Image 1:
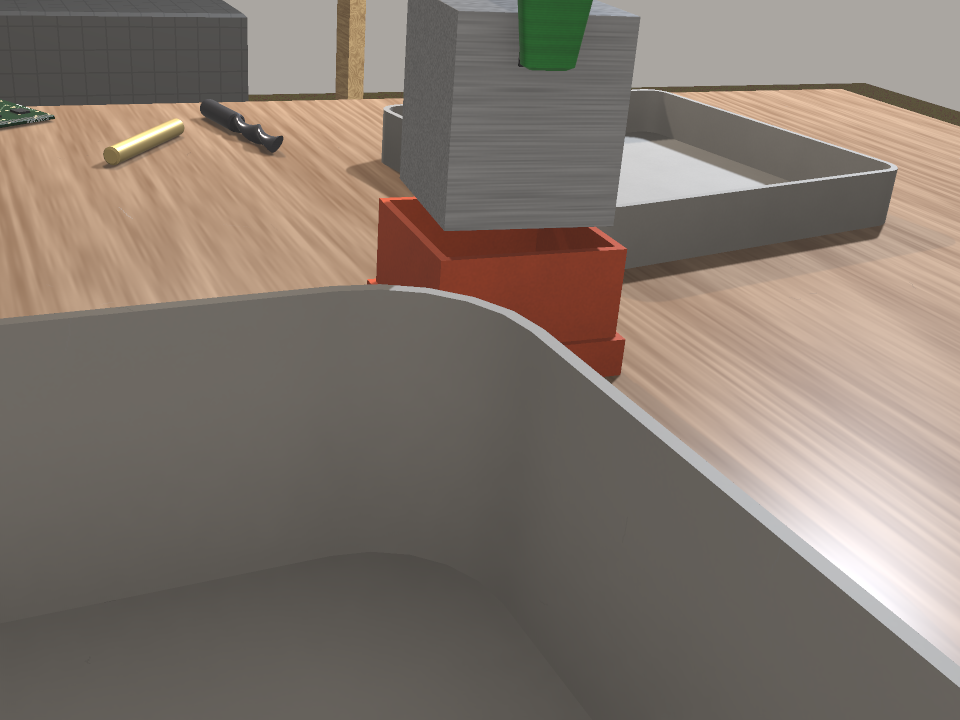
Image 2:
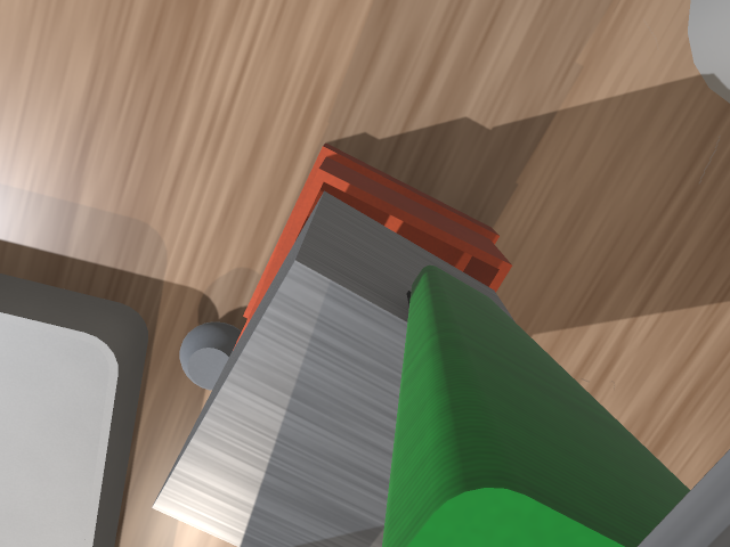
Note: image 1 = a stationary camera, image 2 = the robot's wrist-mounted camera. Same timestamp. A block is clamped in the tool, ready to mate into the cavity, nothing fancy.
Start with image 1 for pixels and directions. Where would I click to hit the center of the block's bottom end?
(502, 201)
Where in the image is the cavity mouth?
(498, 222)
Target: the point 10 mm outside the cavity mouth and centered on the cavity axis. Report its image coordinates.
(501, 186)
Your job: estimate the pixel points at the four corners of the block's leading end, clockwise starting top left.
(399, 178), (550, 176), (613, 226), (444, 231)
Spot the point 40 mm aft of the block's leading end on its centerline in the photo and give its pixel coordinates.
(515, 47)
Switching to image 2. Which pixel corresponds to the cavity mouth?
(368, 309)
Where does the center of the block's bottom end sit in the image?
(360, 321)
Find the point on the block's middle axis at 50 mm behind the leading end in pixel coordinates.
(358, 457)
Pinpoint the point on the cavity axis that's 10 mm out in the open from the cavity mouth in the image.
(369, 326)
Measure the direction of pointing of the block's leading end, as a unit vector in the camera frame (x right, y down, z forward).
[0.00, -0.31, 0.95]
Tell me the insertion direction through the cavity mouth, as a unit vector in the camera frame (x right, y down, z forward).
[0.00, -0.31, 0.95]
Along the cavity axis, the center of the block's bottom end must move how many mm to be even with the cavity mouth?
5 mm
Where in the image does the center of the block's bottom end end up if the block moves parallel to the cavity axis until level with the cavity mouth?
(360, 313)
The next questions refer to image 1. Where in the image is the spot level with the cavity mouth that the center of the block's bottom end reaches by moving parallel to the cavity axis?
(500, 220)
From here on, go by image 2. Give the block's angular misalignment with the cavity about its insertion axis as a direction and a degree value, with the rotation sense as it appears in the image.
clockwise 4 deg
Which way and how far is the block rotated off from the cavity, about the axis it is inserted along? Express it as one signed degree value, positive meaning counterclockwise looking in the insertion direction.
-4°
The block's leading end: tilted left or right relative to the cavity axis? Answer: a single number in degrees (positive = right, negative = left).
0
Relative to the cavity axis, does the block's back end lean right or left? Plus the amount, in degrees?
0°
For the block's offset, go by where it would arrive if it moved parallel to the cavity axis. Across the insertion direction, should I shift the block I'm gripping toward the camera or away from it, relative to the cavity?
I should shift it toward the camera.
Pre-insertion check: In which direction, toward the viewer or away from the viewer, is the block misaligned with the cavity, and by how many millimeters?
Away from the viewer, 1 mm
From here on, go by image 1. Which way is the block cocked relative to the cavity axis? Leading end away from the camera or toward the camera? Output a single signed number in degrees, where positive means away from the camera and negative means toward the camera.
0
